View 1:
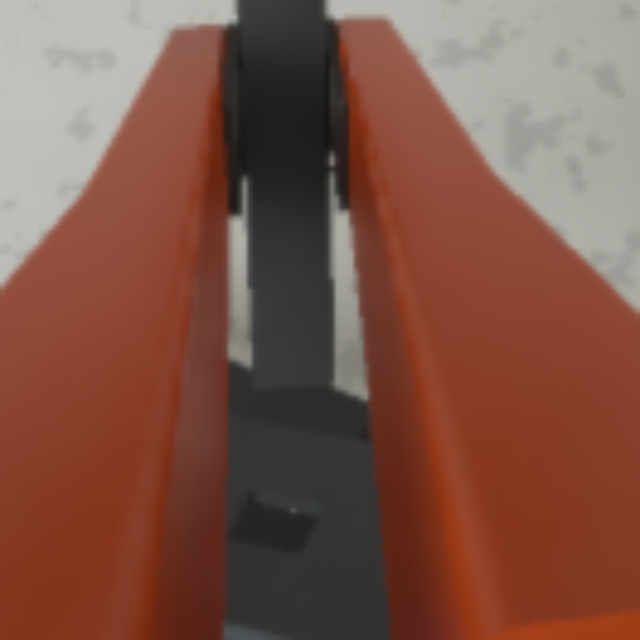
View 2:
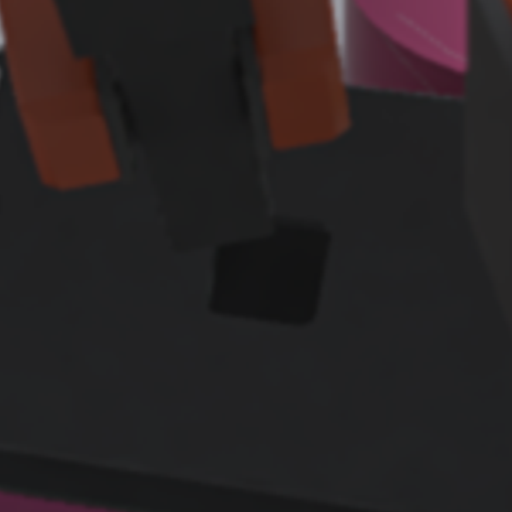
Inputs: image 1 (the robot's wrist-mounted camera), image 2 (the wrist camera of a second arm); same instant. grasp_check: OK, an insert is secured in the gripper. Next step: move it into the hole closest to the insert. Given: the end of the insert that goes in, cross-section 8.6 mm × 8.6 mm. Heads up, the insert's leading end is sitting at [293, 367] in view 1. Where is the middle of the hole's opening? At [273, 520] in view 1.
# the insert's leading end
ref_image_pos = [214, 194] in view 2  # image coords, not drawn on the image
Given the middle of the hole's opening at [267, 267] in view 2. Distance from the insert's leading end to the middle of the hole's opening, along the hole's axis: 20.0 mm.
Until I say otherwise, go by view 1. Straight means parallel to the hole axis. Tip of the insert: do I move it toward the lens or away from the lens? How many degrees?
Away from the lens, 4°
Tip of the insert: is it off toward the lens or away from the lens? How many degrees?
Toward the lens, 4°
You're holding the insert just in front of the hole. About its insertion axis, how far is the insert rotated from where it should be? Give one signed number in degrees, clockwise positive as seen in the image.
-21°
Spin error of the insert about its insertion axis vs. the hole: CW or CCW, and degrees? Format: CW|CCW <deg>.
CCW 21
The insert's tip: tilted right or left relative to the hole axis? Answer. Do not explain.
Right
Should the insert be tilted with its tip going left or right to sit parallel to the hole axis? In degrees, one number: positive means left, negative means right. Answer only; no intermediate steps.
+2
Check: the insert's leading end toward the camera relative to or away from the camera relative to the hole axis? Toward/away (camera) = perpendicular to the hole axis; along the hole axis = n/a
Away
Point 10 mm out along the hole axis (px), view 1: [272, 449]
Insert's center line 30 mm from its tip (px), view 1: [284, 96]
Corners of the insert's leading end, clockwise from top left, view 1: [253, 351], [331, 348], [335, 385], [252, 388]
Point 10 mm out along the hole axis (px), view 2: [254, 223]
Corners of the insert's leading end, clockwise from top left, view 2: [153, 155], [257, 135], [277, 234], [171, 254]
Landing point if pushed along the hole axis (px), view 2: [244, 284]
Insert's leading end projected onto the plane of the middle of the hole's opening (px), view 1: [292, 514]
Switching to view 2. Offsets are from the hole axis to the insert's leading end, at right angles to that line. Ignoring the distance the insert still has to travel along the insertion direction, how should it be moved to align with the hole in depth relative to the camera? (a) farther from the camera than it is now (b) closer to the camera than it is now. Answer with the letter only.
a
